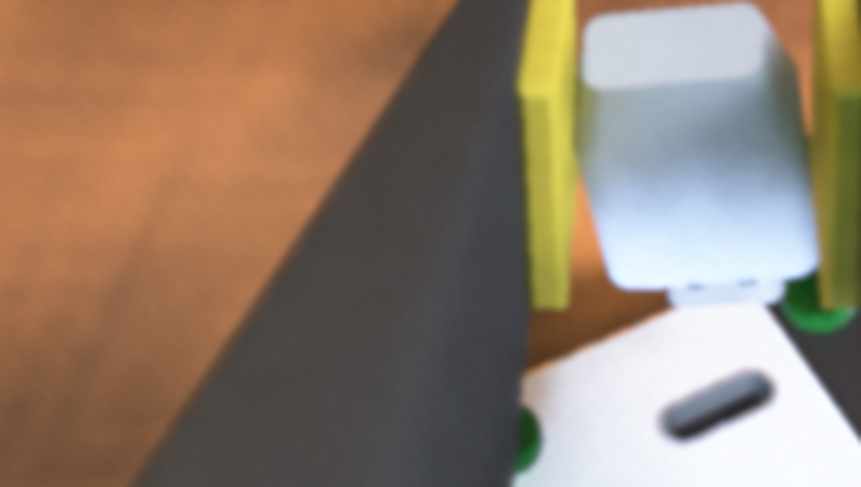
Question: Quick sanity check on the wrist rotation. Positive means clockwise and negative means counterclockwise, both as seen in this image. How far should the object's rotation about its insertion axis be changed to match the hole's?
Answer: -29°
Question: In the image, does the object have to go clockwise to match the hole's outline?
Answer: No.
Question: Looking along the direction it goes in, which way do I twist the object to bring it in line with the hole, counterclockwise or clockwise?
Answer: Twist it 29° counterclockwise.
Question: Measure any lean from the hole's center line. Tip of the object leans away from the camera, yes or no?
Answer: Yes
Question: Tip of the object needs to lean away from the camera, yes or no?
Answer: No
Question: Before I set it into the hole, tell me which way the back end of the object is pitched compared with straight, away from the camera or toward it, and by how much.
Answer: Toward the camera by 4°
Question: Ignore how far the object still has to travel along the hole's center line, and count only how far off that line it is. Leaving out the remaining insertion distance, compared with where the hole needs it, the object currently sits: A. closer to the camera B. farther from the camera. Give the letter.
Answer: B
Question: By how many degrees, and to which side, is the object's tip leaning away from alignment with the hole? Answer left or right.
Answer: 7 degrees, right
